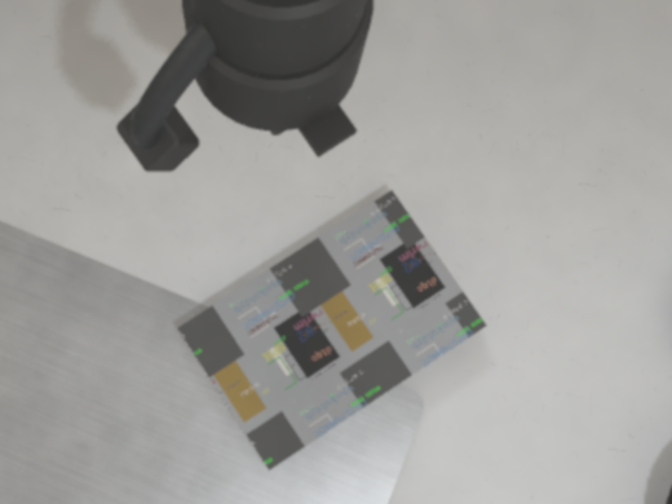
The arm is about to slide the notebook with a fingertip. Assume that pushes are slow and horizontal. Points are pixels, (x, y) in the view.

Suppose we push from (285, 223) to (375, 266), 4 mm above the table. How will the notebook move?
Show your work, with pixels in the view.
In the view, it goes mostly right.
The center of mass is at (331, 328).
The push's line passes above the center of mass.
Pushing right, above the center of mass, turns it clockwise.
Answer: It slides, and turns clockwise by about 25° (seen from above).
